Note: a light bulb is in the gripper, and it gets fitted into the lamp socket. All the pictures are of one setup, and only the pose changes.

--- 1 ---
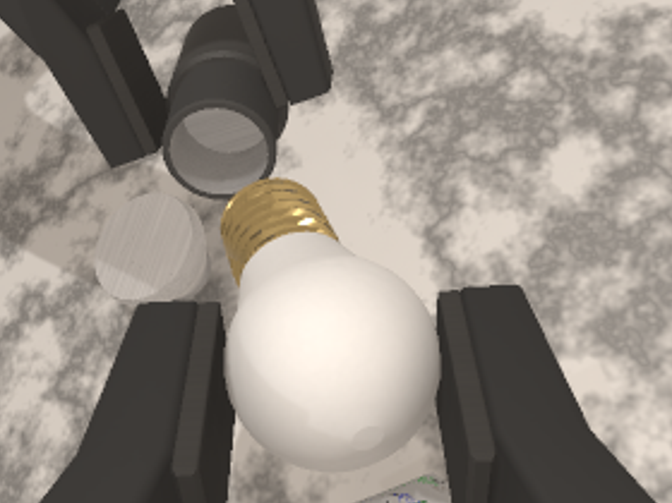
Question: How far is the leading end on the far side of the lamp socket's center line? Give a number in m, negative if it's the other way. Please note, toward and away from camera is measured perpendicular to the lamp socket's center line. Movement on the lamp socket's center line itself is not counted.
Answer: -0.0032
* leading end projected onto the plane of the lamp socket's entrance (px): (275, 143)

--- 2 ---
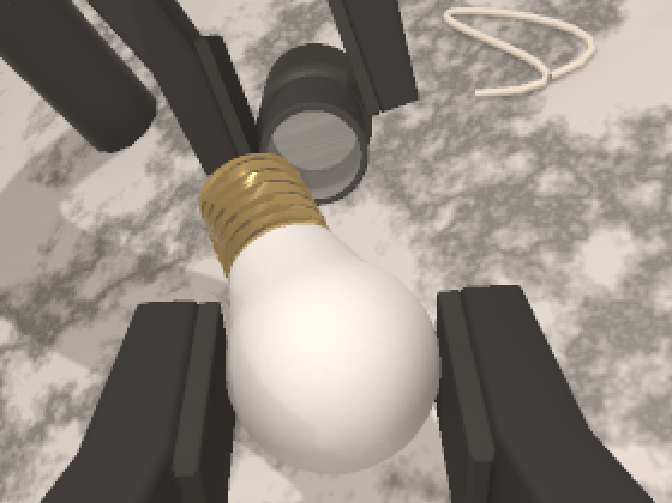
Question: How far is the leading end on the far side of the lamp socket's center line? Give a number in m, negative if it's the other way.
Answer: -0.0041
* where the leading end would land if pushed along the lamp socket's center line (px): (263, 125)

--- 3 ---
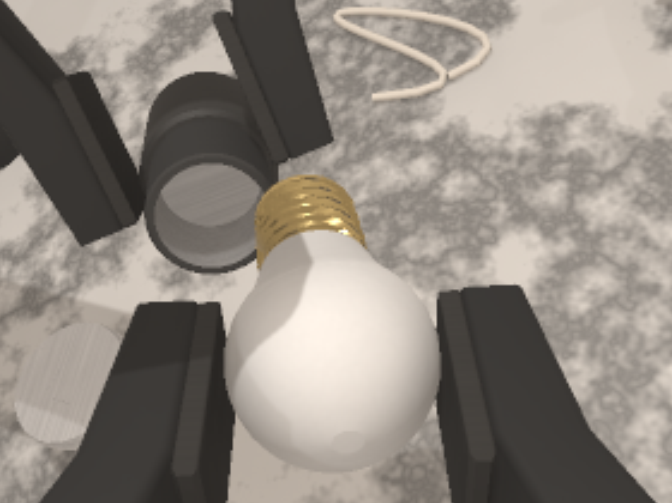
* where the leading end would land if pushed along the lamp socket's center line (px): (302, 209)

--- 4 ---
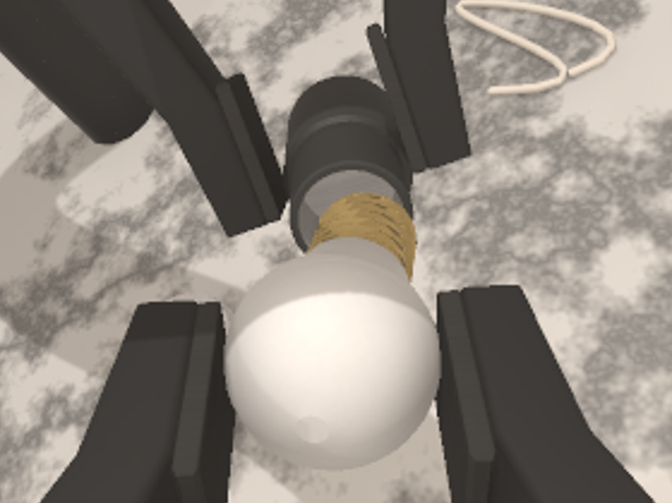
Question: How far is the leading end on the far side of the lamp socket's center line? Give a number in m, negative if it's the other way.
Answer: -0.0004
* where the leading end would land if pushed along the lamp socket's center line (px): (365, 215)

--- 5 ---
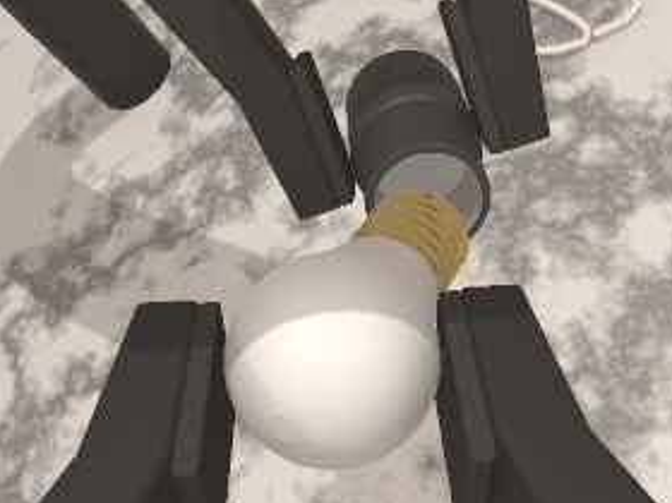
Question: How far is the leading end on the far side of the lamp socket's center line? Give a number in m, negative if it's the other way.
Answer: +0.0002
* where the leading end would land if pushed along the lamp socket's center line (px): (414, 206)

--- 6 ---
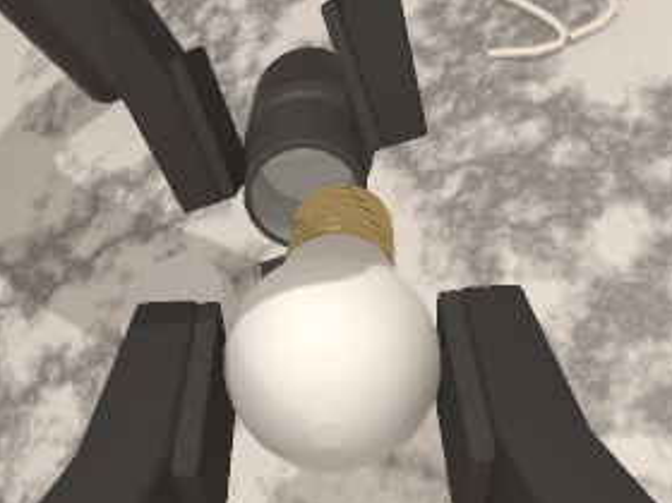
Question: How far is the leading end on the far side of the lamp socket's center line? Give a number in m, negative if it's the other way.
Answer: +0.0006
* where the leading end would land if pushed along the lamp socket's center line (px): (342, 202)

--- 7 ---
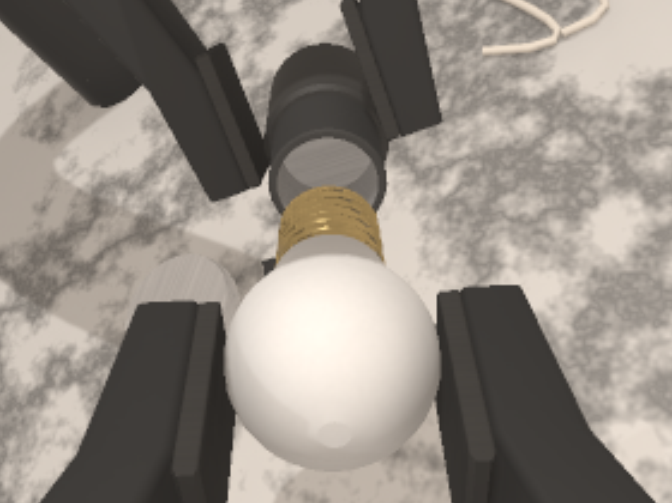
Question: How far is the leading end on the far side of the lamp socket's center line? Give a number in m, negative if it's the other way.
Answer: 0.0000
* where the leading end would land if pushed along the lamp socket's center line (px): (327, 185)
